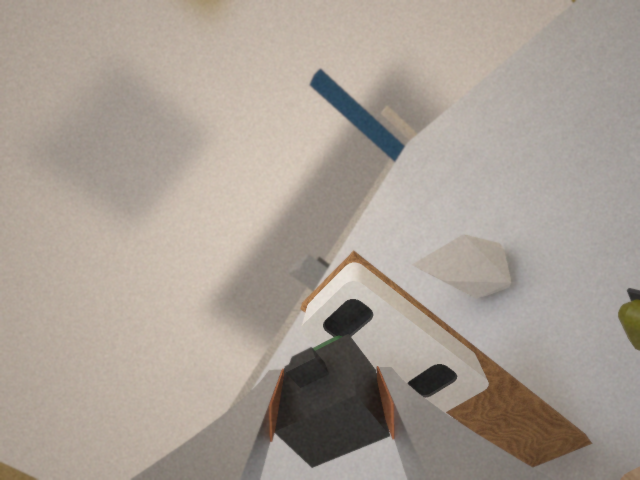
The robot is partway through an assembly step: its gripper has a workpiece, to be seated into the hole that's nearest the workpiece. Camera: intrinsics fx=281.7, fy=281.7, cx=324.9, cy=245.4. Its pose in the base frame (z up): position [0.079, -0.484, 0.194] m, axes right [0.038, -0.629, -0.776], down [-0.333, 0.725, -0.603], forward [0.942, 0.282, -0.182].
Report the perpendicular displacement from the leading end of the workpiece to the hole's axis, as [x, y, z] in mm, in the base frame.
[-1.1, -9.1, -0.3]
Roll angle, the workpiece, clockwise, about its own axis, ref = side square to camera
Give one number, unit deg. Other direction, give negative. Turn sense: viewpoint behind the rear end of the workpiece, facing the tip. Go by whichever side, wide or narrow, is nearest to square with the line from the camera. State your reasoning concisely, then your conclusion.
Across its tip, its midline runs from x=313, y=358 to x=347, y=341
Square to the camera, that would run from x=309, y=350 to x=350, y=349
So it's rolled about 31° counterclockwise
So: -31
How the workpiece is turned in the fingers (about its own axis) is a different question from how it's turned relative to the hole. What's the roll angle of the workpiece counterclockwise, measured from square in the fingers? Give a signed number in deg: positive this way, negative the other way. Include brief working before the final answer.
Across its tip, its midline runs from x=313, y=358 to x=347, y=341
Square in the fingers, that would run from x=309, y=350 to x=350, y=349
So it's rolled about 31° counterclockwise
So: 31
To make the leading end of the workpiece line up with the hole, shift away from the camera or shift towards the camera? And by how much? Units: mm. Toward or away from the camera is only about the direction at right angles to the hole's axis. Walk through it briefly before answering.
Tip at x=330, y=350, hole at x=347, y=320
Gap along the axis ≈ 9.3 mm
Pushed straight in, it lands at x=332, y=332
Its miss has a component of 14.3 px away from the camera
Scale that way ≈ 1.95 px/mm
Offset = 14.3 / 1.95 = 7.3 mm
So: 7.3 mm towards
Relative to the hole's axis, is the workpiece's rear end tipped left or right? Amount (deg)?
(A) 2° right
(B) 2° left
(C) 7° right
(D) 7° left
C
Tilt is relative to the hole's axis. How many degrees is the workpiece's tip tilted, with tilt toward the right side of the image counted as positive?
-7°
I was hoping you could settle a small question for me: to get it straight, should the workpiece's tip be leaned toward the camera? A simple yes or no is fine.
Yes
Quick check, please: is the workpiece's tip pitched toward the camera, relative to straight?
No
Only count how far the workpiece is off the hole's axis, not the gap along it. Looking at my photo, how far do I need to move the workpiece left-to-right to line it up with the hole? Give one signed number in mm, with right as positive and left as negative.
+5.6 mm
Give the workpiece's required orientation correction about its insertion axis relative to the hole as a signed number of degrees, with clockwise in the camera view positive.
-19°
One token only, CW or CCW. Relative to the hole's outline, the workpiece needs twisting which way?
CCW
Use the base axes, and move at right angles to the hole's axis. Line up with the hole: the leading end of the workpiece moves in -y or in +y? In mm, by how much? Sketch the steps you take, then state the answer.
Move right ≈ 5.6 mm, along [-0.07, -0.57, -0.82]
Move away from the camera ≈ -7.3 mm, along [0.10, 0.81, -0.58]
y: 5.6 × -0.57 + -7.3 × 0.81 = -9.1 mm
So: 9.1 mm -y
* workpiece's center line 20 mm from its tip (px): x=331, y=396
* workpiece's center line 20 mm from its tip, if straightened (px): x=323, y=397
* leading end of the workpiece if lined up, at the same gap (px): x=346, y=337
